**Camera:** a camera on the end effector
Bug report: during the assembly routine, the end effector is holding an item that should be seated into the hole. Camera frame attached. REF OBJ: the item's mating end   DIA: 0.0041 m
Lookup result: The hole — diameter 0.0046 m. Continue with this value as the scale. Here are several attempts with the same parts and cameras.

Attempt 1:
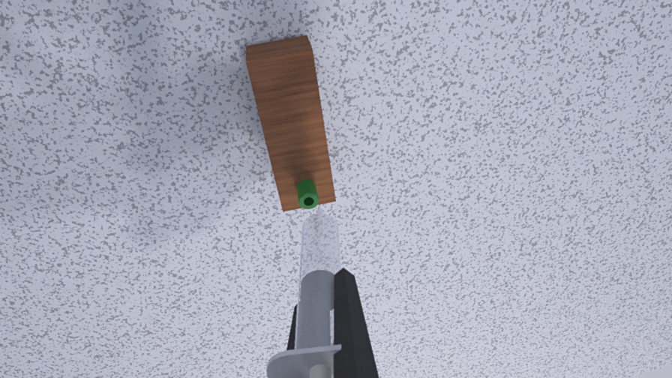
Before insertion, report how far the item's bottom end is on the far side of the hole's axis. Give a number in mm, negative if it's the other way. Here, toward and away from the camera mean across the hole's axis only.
-2.5

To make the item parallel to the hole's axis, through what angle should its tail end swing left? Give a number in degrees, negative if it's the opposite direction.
-7

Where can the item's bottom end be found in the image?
(320, 211)

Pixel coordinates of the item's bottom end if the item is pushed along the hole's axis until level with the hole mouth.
(316, 195)

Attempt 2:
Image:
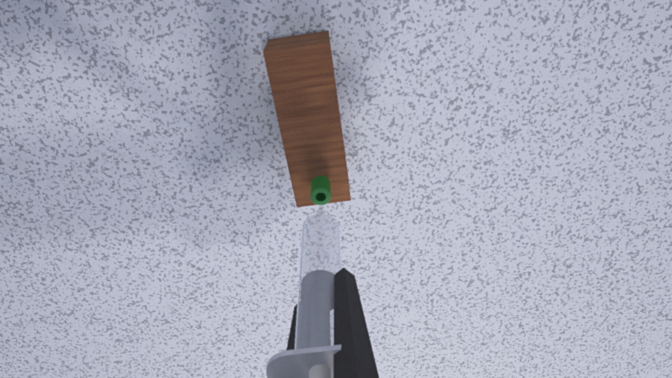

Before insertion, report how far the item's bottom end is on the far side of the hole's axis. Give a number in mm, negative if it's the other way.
0.1

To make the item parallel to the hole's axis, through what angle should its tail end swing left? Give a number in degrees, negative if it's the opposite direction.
0

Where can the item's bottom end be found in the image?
(320, 211)

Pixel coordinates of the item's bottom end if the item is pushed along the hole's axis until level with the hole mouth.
(320, 197)

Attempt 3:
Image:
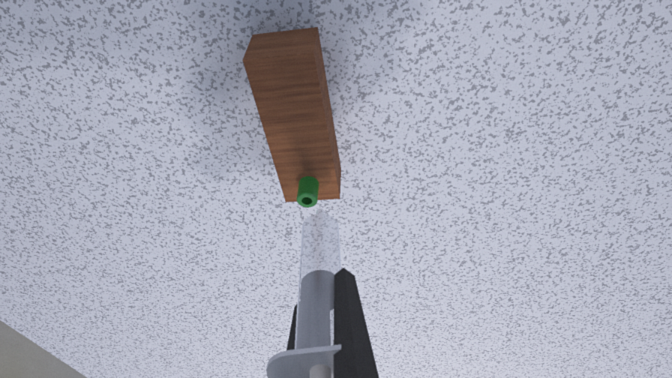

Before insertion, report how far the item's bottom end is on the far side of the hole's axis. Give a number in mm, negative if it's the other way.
-2.5

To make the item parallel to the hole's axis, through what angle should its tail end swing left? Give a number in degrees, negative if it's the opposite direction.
3

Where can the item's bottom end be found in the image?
(320, 211)

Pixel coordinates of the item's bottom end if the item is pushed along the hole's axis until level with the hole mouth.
(321, 198)

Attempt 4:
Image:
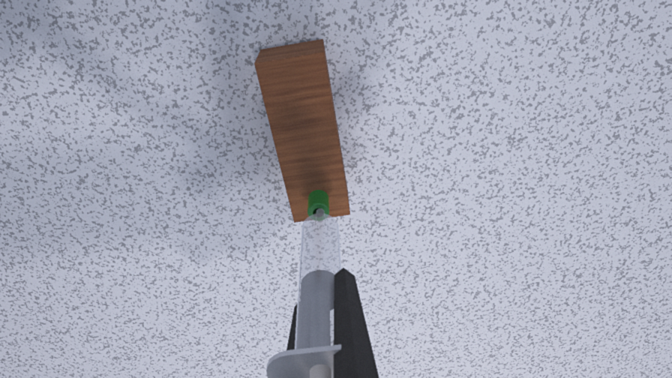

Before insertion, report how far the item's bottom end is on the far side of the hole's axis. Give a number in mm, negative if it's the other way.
-0.9

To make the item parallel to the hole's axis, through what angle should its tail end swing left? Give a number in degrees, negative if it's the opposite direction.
0

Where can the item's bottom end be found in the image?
(320, 211)

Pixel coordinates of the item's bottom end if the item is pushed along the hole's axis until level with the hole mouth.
(320, 210)

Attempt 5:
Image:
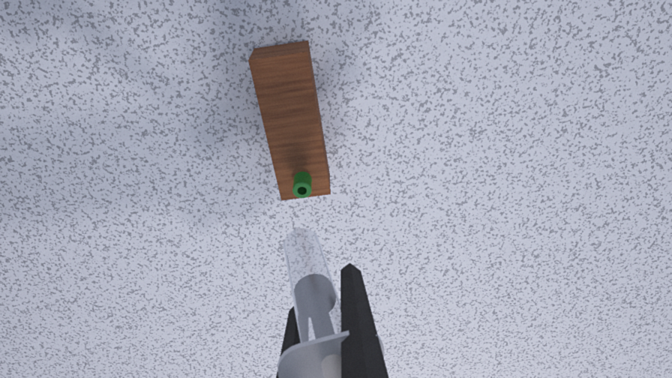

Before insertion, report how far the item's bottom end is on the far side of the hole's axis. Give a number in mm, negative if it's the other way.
0.8

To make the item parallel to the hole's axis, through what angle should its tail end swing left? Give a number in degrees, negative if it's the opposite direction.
9

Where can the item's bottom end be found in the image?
(297, 230)

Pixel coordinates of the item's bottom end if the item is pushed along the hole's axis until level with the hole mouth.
(300, 192)

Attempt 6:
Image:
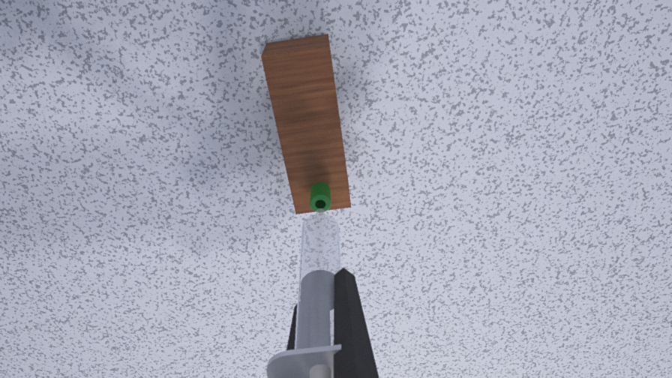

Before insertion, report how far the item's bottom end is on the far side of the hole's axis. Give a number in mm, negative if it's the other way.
0.0

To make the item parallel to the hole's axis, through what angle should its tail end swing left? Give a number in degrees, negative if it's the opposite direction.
0

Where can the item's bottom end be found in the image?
(320, 211)

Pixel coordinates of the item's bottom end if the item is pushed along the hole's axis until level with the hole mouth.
(320, 204)

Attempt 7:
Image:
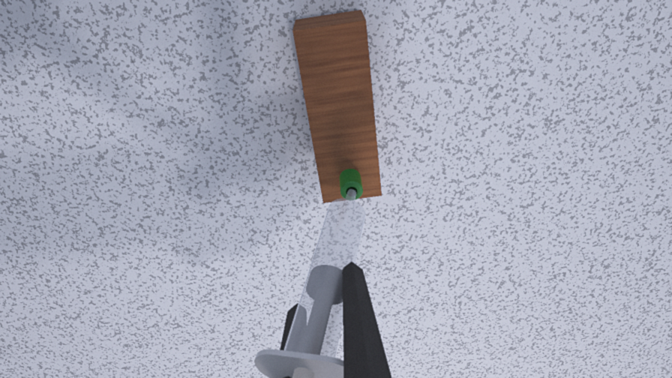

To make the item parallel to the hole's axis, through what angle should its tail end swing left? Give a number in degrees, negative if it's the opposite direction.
-14

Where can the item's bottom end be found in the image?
(352, 192)

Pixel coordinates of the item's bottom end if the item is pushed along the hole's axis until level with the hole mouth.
(351, 191)

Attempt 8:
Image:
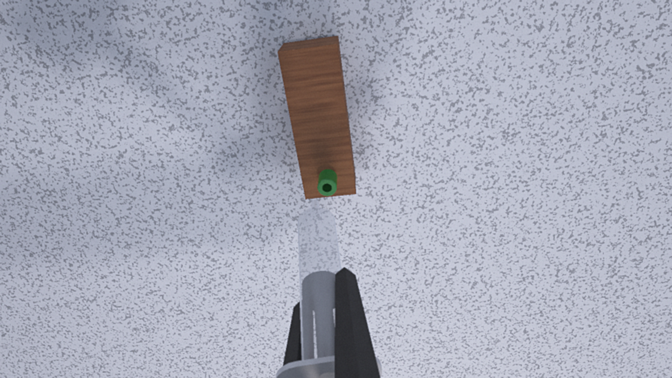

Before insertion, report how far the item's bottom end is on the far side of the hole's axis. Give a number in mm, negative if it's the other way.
-6.7

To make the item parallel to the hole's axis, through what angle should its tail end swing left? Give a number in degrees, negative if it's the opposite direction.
8

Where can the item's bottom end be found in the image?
(314, 202)

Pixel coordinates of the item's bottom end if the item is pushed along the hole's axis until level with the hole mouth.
(318, 173)
